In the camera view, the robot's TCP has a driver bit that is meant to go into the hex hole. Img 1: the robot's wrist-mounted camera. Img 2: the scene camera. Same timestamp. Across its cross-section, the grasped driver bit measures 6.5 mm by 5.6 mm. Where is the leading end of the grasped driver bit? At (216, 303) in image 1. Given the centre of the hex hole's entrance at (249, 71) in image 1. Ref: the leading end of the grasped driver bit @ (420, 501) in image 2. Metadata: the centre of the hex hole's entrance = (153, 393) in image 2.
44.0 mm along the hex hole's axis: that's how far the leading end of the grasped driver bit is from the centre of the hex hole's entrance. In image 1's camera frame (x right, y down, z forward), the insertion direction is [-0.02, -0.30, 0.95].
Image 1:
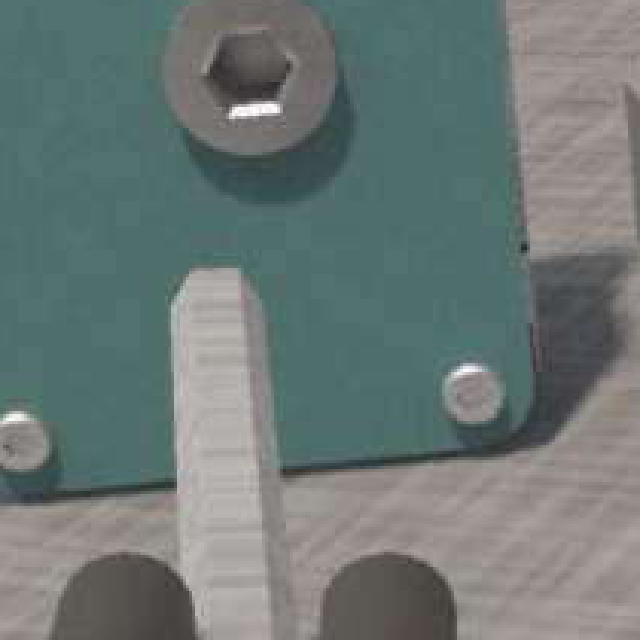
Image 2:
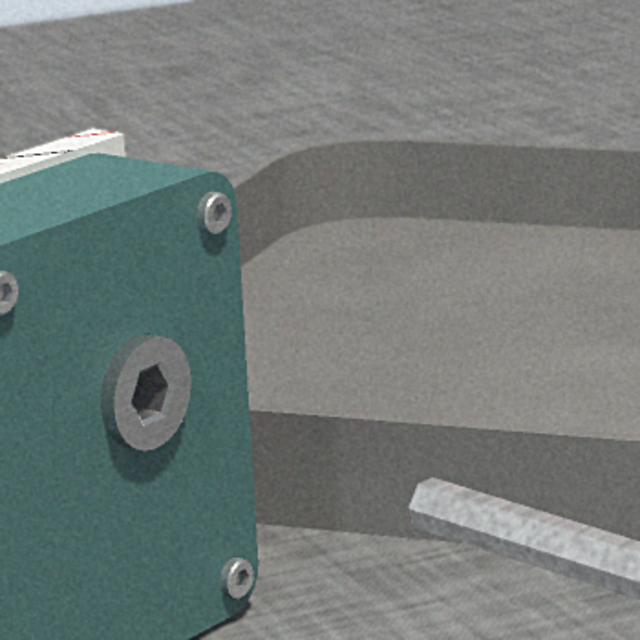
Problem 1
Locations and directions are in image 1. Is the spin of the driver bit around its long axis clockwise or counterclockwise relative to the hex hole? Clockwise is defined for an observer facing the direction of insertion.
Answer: Clockwise

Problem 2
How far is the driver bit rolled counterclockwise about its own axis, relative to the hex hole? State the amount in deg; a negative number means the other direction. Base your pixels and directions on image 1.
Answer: -6

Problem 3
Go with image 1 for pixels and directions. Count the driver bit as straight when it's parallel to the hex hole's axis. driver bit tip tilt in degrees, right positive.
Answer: -6

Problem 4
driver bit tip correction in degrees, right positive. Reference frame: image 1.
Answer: 6

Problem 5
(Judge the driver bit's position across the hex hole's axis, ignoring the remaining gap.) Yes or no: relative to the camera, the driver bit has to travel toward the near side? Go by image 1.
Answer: Yes

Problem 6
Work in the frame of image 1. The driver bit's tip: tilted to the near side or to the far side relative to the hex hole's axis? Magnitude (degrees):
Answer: 5° to the near side

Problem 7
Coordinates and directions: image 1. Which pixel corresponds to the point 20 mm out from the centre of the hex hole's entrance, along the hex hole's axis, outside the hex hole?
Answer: (239, 134)

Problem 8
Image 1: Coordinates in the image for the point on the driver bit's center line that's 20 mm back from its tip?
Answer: (225, 431)

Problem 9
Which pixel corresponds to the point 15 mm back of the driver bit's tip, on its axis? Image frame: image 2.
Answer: (526, 535)

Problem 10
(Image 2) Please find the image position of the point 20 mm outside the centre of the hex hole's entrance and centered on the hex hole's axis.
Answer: (272, 420)

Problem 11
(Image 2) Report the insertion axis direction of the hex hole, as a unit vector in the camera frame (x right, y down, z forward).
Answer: [-0.79, -0.13, 0.60]

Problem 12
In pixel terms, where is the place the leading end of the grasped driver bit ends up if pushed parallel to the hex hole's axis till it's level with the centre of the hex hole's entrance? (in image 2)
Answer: (149, 437)

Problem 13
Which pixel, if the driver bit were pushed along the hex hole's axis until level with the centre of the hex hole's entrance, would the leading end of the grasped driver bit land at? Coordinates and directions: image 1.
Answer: (242, 136)

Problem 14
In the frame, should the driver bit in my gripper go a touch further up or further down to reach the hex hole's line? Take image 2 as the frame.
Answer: up

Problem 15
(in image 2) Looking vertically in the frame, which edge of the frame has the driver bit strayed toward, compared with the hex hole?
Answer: The bottom edge

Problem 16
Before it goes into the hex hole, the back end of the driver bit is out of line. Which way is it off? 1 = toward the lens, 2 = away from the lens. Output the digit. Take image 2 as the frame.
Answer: 2

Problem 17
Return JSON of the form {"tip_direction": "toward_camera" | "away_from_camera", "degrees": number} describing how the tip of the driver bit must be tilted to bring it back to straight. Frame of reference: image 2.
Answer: {"tip_direction": "away_from_camera", "degrees": 6}
